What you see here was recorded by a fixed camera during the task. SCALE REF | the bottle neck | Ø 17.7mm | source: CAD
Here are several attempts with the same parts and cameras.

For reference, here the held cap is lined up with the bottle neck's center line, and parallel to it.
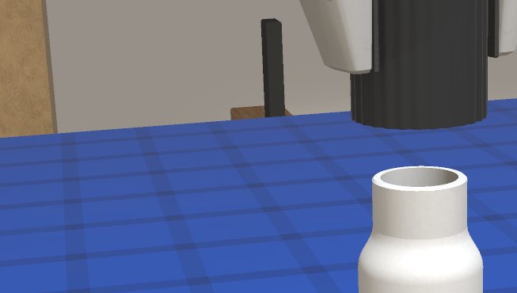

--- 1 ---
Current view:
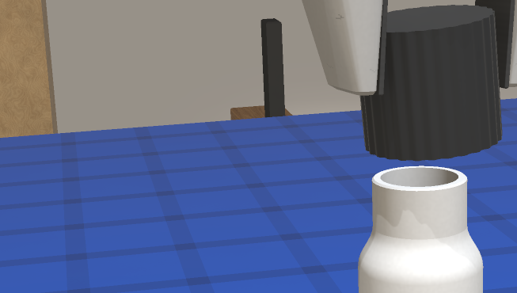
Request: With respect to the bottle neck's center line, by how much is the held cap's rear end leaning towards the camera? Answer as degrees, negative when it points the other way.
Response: 3
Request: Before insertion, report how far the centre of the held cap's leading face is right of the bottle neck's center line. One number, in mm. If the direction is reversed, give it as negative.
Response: 2.6
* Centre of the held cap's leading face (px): (433, 140)
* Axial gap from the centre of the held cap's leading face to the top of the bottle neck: 7.6 mm

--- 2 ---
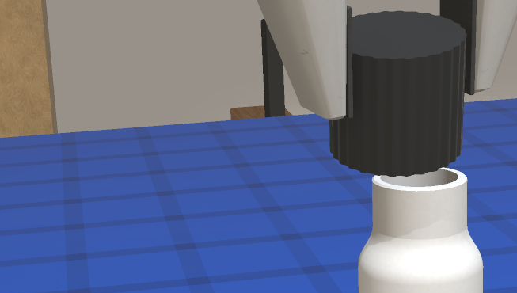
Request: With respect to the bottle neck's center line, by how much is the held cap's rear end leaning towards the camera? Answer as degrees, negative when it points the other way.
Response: 13
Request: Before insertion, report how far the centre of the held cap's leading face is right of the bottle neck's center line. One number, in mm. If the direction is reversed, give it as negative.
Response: -4.4
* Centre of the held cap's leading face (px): (395, 146)
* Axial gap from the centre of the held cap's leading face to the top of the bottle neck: 5.1 mm

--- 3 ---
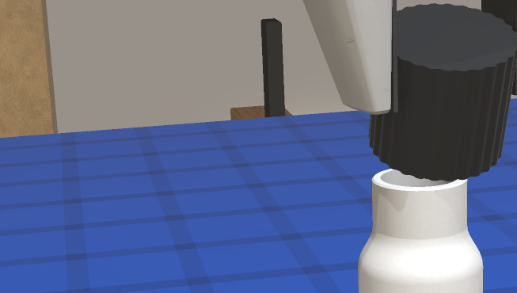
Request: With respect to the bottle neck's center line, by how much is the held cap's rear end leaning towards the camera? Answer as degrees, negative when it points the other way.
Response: 21
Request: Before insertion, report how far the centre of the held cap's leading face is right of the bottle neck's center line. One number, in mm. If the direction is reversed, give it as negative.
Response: 3.0
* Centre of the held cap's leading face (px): (435, 142)
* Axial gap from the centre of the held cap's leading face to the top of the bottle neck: 6.0 mm

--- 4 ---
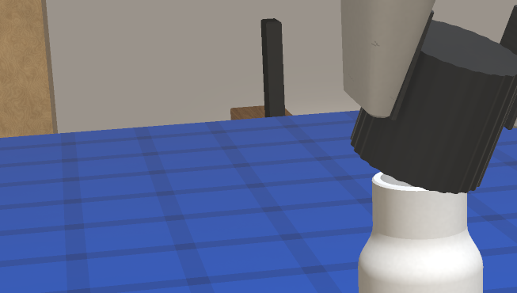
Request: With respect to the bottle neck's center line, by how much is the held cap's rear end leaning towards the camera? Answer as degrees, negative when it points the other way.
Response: 9
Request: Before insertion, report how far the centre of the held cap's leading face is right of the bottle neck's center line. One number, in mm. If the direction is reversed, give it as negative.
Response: -0.6
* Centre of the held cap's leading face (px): (415, 159)
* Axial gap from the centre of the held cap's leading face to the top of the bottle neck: 4.7 mm

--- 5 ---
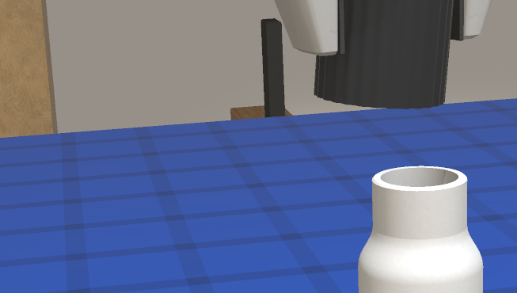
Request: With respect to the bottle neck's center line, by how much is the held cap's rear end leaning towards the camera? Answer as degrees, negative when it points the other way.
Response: -2
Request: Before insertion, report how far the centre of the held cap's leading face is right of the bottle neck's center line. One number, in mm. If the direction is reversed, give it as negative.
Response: -7.4
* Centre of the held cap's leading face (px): (378, 97)
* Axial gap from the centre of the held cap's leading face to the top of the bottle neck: 13.9 mm
